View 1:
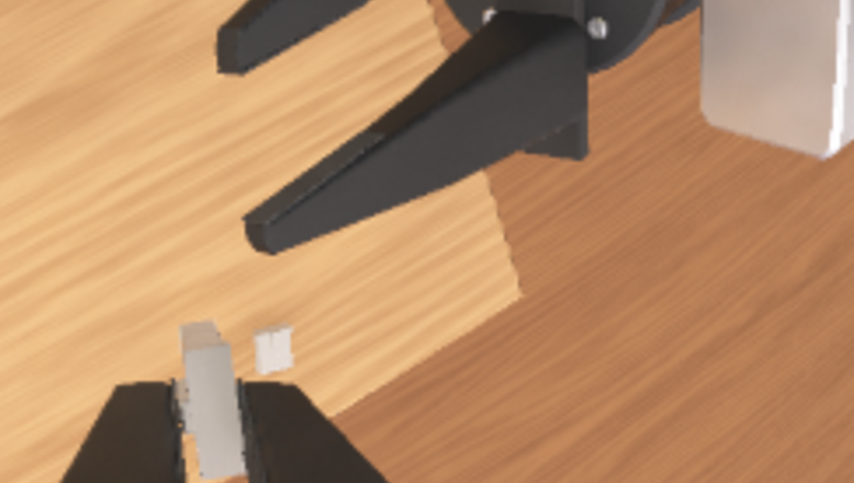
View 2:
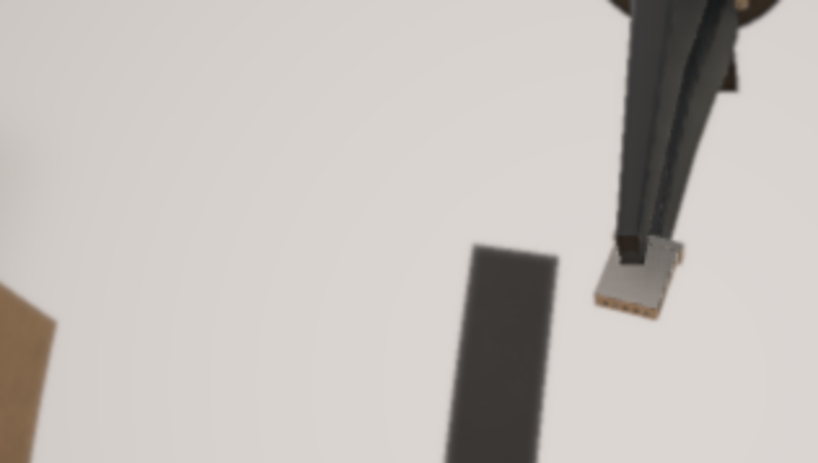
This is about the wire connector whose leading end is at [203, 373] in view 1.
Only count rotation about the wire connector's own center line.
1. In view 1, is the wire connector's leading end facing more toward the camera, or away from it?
Away
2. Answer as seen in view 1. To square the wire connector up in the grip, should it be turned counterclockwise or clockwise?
Clockwise
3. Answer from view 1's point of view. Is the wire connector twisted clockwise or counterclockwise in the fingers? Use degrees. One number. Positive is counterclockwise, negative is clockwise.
9
